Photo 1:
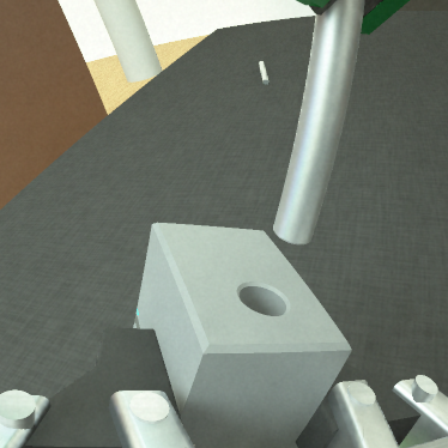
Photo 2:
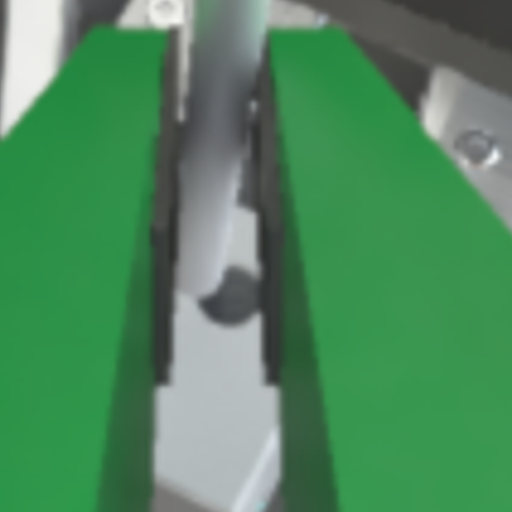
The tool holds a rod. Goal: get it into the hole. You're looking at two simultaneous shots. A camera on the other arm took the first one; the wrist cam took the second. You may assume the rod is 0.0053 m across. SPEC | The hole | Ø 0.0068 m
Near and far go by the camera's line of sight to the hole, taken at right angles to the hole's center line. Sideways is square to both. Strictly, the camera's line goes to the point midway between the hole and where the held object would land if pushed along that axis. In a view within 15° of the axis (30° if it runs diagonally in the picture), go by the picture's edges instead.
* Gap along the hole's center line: 8.1 mm
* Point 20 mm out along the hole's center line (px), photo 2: (234, 214)
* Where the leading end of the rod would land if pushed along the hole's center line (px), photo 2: (194, 302)
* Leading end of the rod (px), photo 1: (291, 235)
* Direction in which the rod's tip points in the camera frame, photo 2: [-0.06, 0.54, 0.84]
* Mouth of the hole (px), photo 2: (228, 293)

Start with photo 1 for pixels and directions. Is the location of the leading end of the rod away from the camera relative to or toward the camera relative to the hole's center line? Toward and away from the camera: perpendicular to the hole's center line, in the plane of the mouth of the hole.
Away
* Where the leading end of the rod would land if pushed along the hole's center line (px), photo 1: (273, 287)
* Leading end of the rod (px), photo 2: (195, 273)
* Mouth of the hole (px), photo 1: (263, 298)

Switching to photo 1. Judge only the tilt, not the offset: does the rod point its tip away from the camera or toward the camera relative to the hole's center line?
Away
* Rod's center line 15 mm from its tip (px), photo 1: (320, 123)

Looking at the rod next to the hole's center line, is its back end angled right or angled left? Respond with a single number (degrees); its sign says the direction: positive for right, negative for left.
-1

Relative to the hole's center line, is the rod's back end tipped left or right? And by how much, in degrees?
Left, 1°
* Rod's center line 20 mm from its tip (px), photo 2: (206, 186)
